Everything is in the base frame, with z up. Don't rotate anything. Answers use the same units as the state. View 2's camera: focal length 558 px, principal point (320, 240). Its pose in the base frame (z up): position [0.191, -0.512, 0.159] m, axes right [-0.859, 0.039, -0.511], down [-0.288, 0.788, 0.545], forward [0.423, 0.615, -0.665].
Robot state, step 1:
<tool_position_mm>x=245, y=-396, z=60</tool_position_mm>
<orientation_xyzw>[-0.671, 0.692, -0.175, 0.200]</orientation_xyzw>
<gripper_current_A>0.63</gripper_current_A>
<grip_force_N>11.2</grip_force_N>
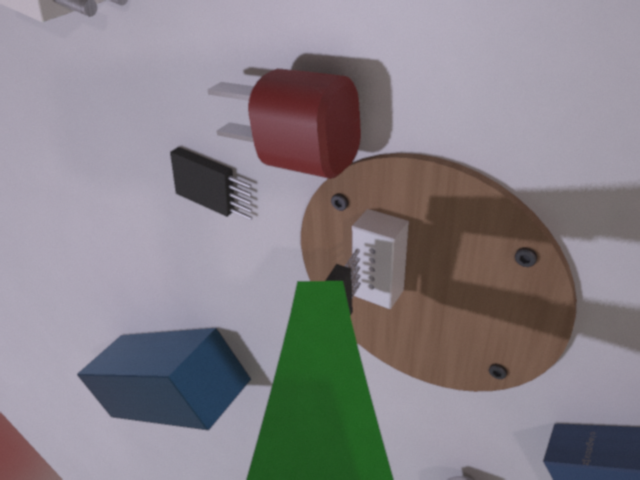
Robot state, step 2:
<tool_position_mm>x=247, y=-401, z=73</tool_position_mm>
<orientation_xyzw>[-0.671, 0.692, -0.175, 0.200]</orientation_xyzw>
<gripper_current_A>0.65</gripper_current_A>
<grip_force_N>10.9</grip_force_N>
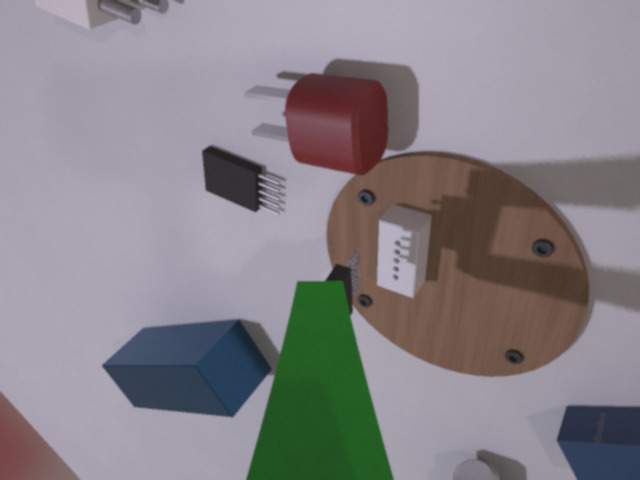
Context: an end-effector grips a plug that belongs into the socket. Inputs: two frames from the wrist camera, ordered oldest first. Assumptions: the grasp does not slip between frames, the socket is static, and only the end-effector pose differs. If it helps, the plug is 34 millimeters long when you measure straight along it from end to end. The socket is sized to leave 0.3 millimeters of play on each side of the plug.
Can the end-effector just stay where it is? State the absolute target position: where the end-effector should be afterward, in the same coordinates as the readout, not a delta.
x=247, y=-401, z=73

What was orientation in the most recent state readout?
[-0.671, 0.692, -0.175, 0.200]
